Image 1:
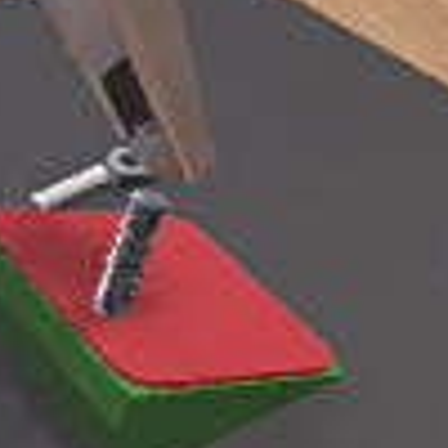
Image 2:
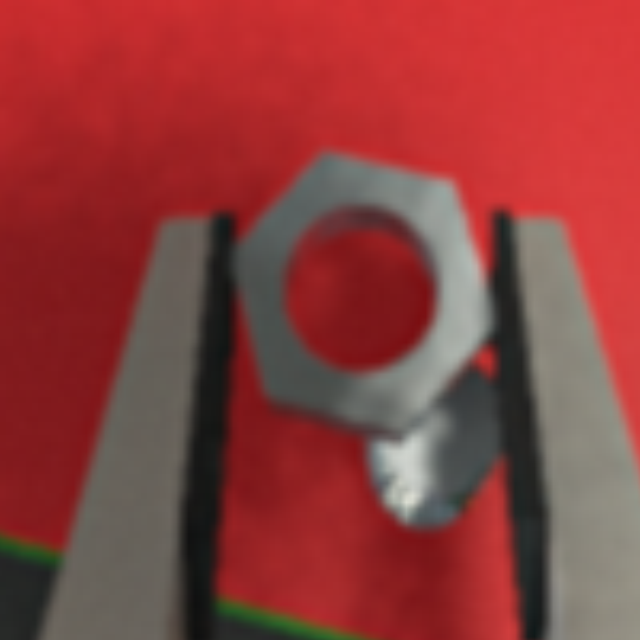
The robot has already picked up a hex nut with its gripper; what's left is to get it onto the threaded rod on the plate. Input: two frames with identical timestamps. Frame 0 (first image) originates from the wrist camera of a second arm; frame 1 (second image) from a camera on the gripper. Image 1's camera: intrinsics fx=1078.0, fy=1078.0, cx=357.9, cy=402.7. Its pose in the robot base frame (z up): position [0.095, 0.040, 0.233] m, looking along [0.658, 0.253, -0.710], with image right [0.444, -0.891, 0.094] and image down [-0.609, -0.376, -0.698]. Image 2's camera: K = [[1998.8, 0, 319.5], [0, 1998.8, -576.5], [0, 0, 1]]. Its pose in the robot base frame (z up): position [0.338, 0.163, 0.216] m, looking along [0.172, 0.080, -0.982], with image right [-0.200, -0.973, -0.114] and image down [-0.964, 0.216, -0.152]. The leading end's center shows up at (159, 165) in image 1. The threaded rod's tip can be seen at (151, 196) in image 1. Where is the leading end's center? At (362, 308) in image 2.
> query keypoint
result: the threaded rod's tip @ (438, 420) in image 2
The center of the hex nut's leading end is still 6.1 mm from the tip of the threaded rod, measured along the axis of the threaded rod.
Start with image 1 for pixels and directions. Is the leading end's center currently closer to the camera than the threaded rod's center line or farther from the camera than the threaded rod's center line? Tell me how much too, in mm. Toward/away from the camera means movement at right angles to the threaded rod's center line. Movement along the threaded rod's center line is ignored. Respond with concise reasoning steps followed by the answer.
Leading end at (159, 165), threaded rod at (151, 196)
Gap along the axis ≈ 6.1 mm
Pushed straight on, it lands at (152, 185)
Its miss has a component of 11.2 px farther from the camera
Scale that way ≈ 1.32 px/mm
Offset = 11.2 / 1.32 = 8.5 mm
So: 8.5 mm farther
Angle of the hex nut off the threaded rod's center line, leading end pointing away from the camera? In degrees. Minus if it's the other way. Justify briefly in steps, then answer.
If it were straight, the hex nut would be seen about 71° from end-on
It's seen about 72° from end-on
Its rear end leans 72 - 71 = 1° farther from the camera, so its leading end points closer to the camera
So: -1
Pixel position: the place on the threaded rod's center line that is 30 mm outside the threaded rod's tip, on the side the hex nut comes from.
(187, 91)
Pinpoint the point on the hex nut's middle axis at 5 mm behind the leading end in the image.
(165, 148)
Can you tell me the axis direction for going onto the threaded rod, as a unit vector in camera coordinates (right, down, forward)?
[-0.39, 0.80, 0.45]
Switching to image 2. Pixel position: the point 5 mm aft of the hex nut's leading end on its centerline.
(362, 296)
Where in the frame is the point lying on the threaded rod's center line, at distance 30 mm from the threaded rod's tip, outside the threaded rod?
(454, 367)
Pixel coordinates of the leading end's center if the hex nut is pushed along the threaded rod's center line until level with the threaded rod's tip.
(362, 321)
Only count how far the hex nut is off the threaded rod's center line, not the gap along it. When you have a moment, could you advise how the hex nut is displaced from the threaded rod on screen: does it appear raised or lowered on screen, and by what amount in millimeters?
Raised, 6.6 mm
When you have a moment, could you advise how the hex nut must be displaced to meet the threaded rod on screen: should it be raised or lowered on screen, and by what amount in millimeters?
Lowered, 6.6 mm
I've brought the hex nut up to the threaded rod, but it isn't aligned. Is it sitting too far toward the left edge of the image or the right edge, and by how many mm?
The left edge, 5.4 mm
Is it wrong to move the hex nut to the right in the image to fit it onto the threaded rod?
No
